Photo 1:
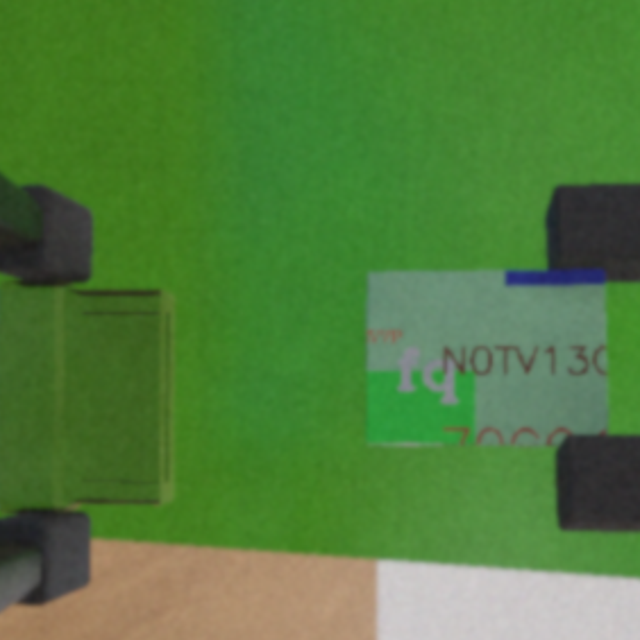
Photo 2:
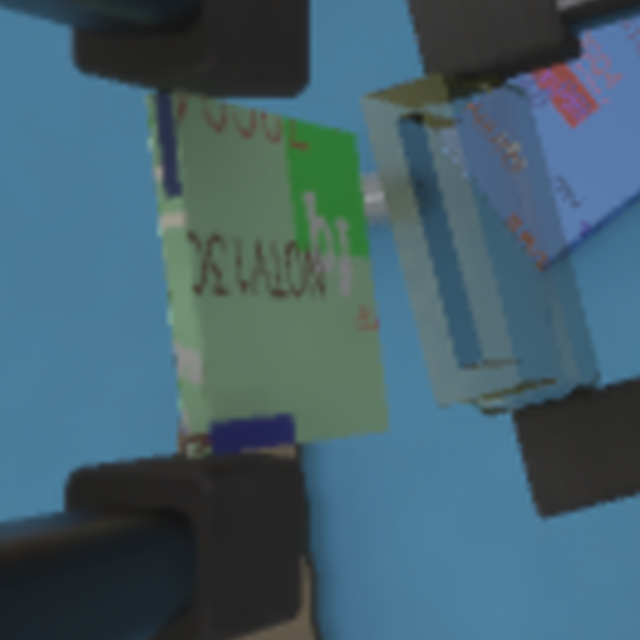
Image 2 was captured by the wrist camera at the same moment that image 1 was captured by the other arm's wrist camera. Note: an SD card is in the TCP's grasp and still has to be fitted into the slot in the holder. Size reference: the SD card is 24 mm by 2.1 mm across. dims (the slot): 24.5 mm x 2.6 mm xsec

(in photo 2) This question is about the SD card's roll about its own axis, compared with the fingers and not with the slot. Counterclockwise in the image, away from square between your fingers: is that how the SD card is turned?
Yes

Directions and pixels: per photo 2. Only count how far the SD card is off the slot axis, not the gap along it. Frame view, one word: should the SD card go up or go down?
up

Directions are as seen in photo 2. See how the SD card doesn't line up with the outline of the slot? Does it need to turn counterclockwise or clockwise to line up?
counterclockwise

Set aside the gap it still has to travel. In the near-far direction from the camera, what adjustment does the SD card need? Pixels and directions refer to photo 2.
Move it farther from the camera.

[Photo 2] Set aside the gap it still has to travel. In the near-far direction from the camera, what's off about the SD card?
It's too near the camera.
